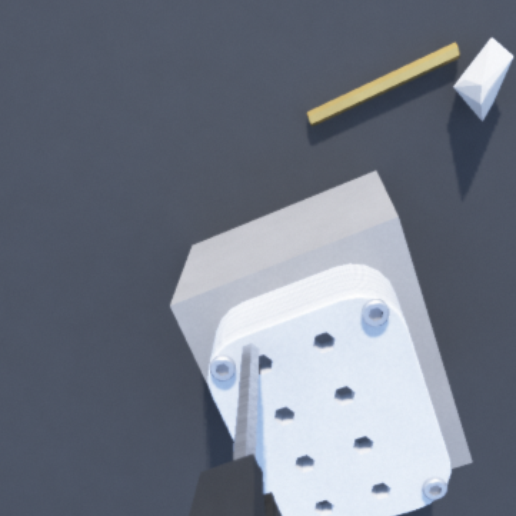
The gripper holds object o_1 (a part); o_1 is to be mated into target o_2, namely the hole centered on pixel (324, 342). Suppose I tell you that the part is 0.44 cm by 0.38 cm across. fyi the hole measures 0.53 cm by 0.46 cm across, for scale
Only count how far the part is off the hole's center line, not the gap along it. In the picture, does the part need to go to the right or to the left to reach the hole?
It needs to go to the right.

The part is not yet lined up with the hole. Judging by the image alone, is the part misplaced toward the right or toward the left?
Toward the left

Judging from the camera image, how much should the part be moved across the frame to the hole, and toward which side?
17 mm toward the right

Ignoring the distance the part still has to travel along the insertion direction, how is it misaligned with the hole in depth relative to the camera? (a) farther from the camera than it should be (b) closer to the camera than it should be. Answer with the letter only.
a
